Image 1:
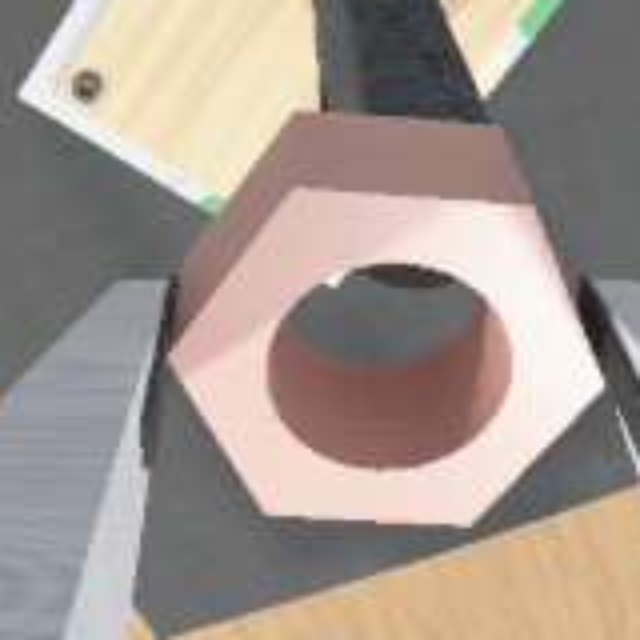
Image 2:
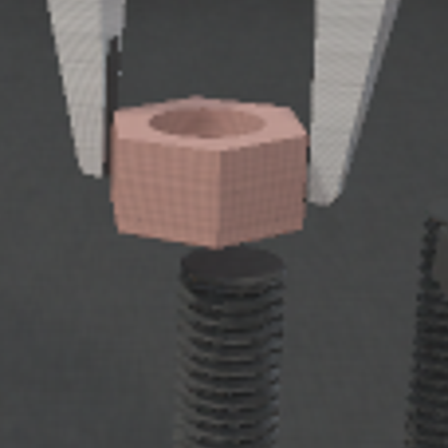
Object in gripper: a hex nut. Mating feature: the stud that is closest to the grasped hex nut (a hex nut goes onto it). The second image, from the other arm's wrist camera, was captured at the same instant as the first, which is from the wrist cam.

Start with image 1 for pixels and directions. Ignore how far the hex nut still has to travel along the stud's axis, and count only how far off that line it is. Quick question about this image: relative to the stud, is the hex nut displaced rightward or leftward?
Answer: It's displaced leftward.
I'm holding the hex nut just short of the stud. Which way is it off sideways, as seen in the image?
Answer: Left.
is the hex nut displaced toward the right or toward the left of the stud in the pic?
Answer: toward the left
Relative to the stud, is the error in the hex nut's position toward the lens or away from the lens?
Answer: Away from the lens
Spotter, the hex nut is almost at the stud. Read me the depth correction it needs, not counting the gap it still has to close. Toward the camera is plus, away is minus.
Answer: +1.9 mm
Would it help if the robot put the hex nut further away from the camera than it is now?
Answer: No
